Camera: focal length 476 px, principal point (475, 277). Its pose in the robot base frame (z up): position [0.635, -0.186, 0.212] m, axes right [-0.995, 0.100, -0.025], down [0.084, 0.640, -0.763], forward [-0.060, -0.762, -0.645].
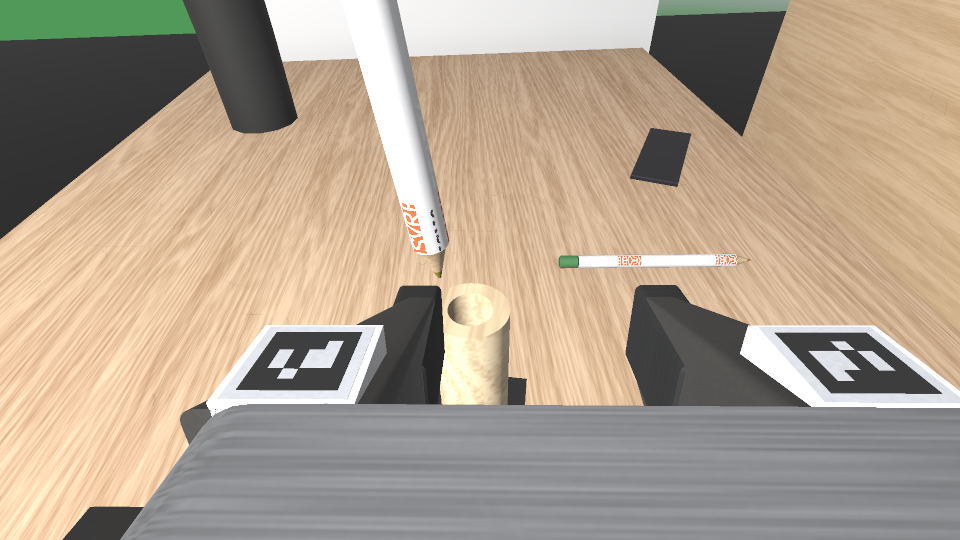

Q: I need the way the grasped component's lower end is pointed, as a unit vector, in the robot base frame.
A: [-0.11, -0.03, -0.99]
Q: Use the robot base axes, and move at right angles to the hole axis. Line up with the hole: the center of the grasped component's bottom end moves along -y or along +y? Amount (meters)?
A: +y, 0.0012 m
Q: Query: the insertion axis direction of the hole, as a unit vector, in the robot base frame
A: [0.00, 0.00, -1.00]
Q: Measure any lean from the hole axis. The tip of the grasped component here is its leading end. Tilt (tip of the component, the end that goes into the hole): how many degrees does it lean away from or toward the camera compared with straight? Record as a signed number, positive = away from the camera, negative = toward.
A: 2°
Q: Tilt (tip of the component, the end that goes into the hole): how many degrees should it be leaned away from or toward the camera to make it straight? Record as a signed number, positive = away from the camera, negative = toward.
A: -2°
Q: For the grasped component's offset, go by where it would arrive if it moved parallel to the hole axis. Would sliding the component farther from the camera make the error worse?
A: Yes
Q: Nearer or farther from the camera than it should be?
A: farther
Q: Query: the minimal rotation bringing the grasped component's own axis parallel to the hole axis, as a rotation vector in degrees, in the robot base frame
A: [2, -6, 0]
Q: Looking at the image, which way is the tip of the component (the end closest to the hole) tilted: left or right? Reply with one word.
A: right
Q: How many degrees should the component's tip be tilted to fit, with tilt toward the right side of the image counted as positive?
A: -6°
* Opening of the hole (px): (470, 309)
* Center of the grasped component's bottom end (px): (439, 277)
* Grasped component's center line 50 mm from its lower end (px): (389, 80)
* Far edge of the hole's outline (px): (469, 293)
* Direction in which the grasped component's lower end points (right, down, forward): [0.13, 0.73, 0.67]
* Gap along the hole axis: 0.0112 m
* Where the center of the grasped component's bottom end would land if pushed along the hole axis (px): (442, 308)
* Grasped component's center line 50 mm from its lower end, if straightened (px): (419, 73)
